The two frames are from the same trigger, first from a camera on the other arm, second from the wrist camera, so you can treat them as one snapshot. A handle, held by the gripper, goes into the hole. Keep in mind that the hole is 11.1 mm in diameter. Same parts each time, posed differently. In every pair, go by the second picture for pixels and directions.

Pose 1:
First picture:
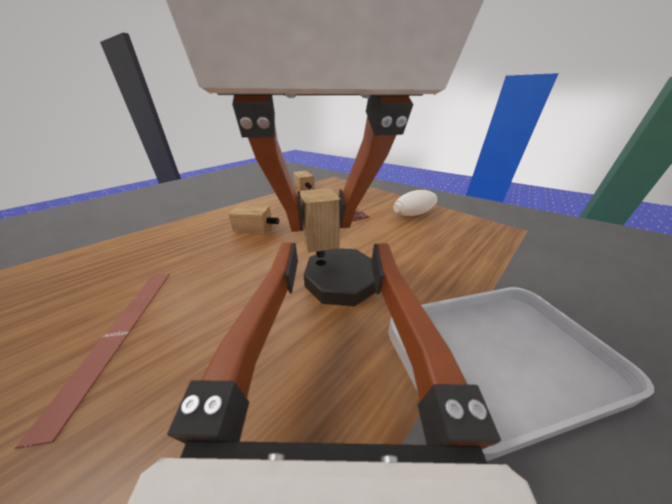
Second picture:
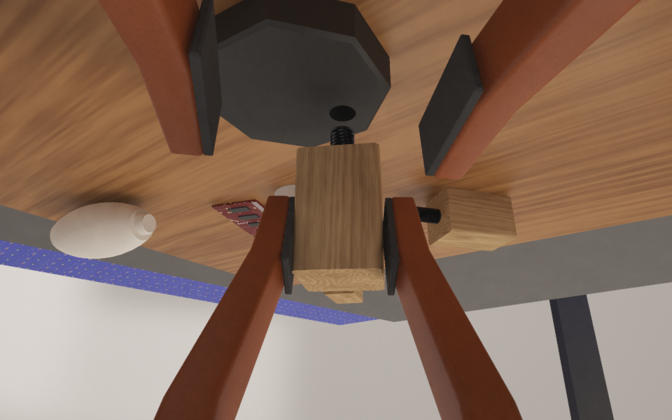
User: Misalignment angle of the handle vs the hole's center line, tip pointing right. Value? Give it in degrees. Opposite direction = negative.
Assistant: 0
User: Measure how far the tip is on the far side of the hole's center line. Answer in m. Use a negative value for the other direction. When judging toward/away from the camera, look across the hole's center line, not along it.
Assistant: 0.0000
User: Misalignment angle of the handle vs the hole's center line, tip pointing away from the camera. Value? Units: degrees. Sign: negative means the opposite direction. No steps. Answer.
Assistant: 0
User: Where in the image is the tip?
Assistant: (342, 132)
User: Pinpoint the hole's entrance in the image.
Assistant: (342, 113)
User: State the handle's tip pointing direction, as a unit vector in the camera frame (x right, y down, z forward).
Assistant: [0.01, -0.91, 0.41]

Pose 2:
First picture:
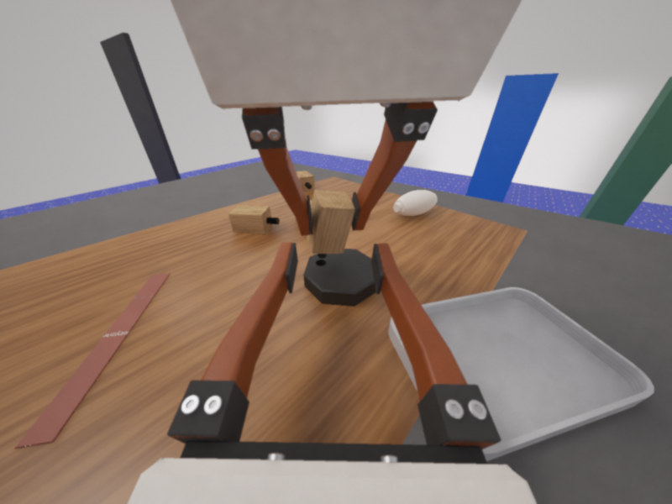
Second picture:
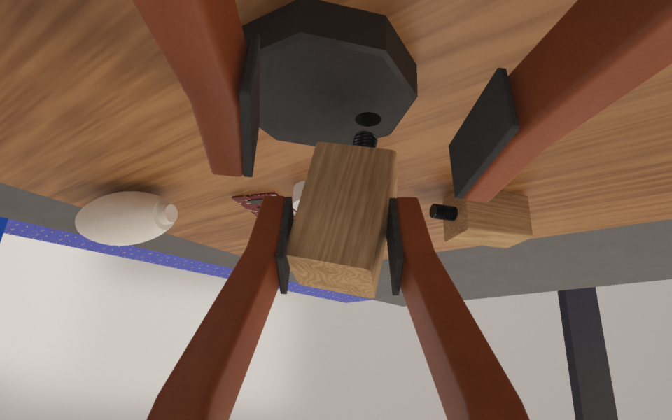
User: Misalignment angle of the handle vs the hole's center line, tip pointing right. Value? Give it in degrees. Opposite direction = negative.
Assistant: 10
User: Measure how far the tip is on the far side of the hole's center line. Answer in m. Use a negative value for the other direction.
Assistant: -0.0013
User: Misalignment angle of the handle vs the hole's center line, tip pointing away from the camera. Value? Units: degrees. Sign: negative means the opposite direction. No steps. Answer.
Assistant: 7
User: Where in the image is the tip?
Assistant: (366, 138)
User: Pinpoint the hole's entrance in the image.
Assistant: (368, 119)
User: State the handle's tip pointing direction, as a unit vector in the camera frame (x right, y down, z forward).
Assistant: [0.23, -0.86, 0.45]

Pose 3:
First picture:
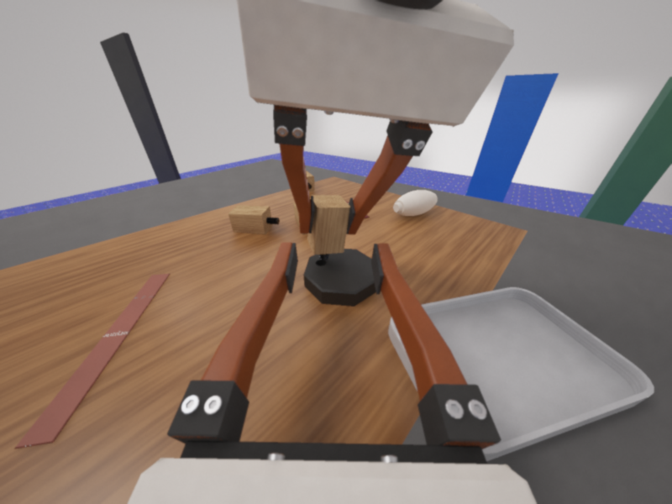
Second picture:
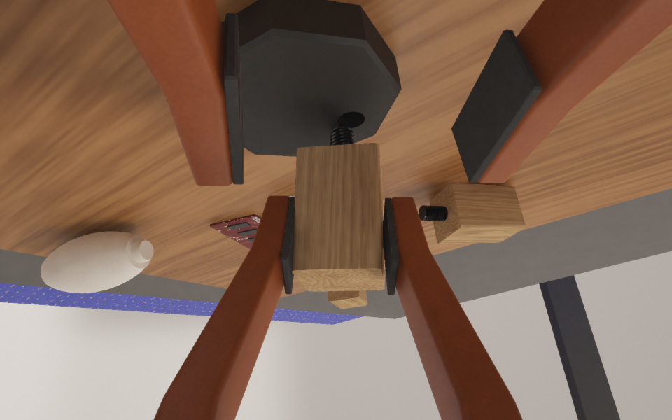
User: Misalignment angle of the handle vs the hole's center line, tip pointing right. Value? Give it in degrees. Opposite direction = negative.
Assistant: 6
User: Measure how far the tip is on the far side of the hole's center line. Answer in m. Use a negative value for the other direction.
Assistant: 0.0053
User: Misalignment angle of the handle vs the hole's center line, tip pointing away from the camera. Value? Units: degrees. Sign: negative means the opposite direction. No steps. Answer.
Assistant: 1
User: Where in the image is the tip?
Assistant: (342, 132)
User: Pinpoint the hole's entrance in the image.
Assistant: (351, 120)
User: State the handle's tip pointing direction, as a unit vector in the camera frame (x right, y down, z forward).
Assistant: [0.01, -0.91, 0.41]
